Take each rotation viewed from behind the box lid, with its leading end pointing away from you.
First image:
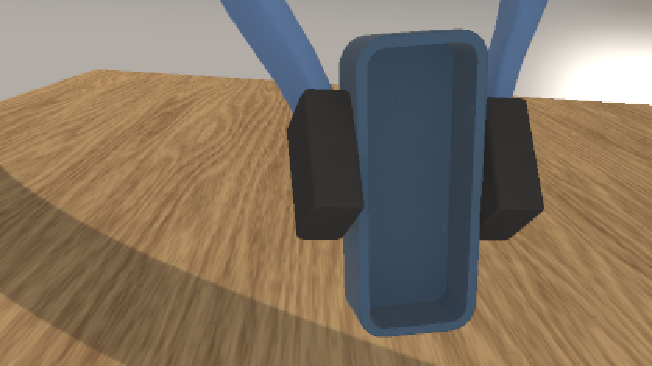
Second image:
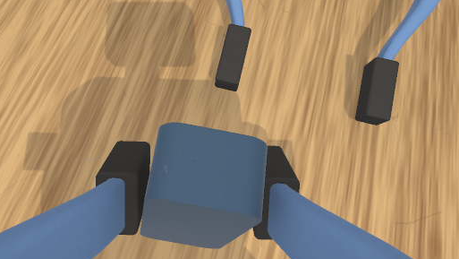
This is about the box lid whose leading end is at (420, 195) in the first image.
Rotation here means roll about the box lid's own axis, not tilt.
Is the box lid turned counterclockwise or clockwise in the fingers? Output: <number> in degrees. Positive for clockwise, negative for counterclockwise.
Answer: +7.1
